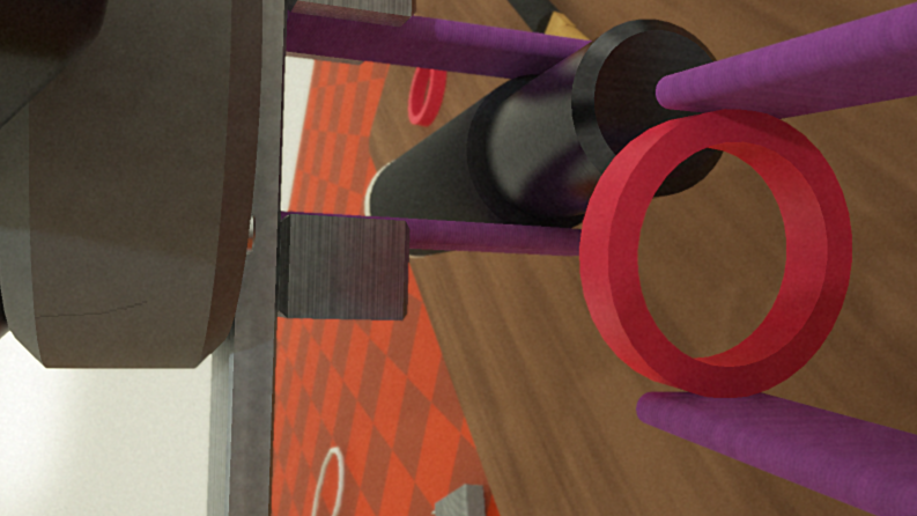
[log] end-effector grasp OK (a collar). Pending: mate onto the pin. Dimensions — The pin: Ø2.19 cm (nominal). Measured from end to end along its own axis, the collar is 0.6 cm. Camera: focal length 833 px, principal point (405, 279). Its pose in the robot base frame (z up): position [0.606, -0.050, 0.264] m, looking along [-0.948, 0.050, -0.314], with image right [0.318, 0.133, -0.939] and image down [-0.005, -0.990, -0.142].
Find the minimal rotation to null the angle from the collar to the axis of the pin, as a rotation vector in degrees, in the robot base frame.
[0, -4, 4]

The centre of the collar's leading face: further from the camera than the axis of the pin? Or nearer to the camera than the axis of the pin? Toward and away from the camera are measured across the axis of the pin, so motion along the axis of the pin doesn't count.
nearer

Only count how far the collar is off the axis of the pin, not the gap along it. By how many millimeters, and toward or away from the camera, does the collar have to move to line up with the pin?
5.4 mm away from the camera.

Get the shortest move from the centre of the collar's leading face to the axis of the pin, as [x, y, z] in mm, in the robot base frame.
[-0.1, 18.4, 1.7]

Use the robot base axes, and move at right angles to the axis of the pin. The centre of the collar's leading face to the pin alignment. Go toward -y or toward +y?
+y

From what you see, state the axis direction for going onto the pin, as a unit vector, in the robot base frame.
[-1.00, 0.00, -0.09]

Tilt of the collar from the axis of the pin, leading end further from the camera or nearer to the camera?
nearer

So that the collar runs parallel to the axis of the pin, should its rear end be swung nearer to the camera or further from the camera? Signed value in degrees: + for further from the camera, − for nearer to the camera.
-2

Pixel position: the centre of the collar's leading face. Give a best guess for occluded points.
(699, 253)

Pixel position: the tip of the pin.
(662, 104)

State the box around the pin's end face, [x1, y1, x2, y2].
[594, 30, 727, 177]

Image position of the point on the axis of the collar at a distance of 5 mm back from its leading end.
(729, 254)

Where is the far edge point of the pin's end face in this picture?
(725, 89)

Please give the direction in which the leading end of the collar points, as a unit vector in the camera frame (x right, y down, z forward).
[-0.29, -0.06, 0.96]

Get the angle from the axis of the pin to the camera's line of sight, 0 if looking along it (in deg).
33

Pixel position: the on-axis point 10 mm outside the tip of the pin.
(711, 83)

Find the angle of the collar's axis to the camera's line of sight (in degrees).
36

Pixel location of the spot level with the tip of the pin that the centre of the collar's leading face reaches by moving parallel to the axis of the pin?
(656, 257)
